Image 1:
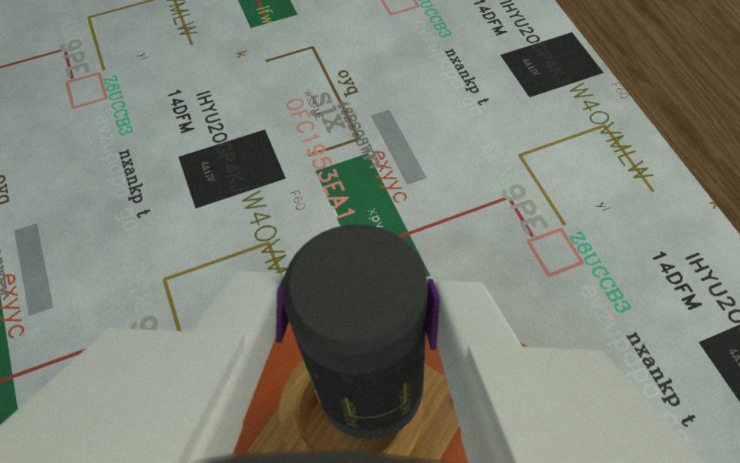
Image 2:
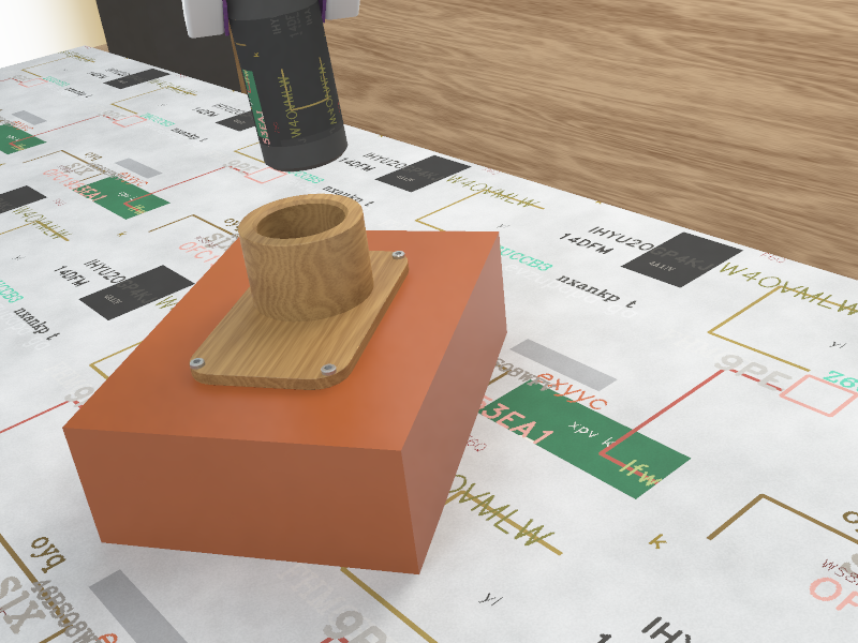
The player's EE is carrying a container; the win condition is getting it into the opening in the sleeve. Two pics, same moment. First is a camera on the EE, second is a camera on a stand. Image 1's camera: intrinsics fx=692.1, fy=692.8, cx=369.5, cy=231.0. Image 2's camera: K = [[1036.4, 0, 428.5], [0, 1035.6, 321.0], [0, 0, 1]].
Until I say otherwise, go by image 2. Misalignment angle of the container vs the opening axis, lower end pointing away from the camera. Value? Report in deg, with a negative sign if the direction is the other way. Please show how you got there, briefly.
If it were straight, the container would be seen about 71° from end-on
It's seen about 71° from end-on
Its upper end leans 71 - 71 = 0°
So: 0
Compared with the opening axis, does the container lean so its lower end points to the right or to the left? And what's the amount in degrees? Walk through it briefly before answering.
Lower end at [307, 157]
50 mm back along its center line: [277, 26]
If it were straight, that would be at [284, 25]
The difference has a component of 7.0 px to the left
At about 2.8 px/mm, that's 7.0 / 2.8 = 2.5 mm
Its upper end leans asin(2.5 / 50) = 3° that way, so its lower end points to the right
So: Right, 3°
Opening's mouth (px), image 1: [351, 408]
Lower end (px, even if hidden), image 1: [370, 388]
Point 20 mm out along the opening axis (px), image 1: [349, 389]
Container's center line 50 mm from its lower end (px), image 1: [360, 320]
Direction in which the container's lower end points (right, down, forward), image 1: [0.05, 0.52, 0.85]
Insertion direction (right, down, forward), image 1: [0.00, 0.51, 0.86]
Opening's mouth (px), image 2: [300, 218]
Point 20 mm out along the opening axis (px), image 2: [291, 170]
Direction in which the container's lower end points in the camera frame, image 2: [0.16, 0.86, 0.48]
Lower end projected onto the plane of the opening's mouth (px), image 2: [317, 214]
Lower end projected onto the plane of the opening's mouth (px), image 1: [370, 410]
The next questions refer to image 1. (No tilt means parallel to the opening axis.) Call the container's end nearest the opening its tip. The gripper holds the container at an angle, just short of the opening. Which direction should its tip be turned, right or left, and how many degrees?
Left, 3 degrees
